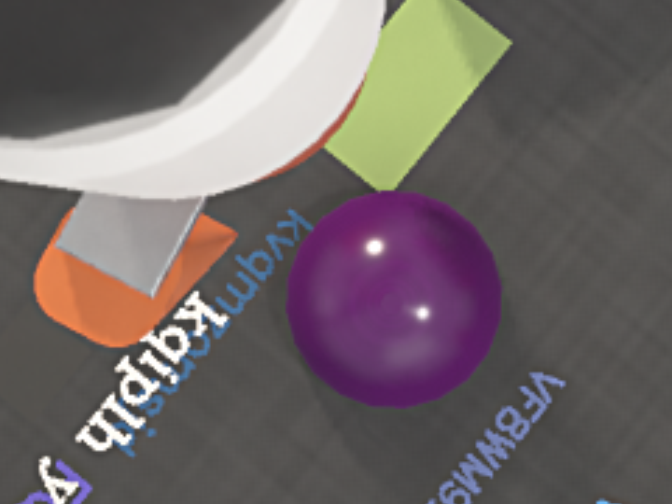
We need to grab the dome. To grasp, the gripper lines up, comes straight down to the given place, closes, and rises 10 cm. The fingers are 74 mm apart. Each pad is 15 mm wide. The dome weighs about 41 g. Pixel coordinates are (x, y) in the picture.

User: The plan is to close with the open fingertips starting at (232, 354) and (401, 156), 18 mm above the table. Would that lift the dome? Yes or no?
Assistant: No
